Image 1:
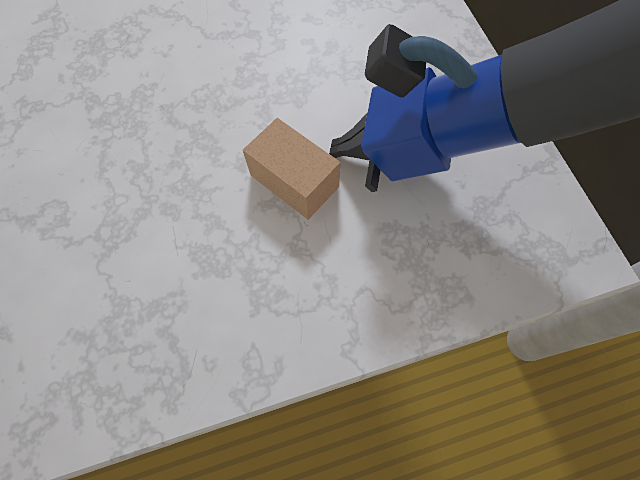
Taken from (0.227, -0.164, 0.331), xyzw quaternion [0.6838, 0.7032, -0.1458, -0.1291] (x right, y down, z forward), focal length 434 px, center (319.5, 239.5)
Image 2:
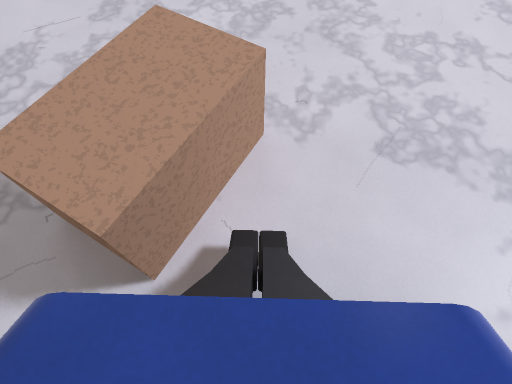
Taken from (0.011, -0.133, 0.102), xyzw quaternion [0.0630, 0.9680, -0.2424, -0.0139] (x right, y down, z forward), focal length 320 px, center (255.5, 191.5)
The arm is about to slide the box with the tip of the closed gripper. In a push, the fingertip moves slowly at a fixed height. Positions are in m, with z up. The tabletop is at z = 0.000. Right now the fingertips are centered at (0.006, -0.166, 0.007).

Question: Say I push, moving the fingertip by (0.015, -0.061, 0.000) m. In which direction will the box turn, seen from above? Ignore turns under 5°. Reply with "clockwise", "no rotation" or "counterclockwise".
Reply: counterclockwise
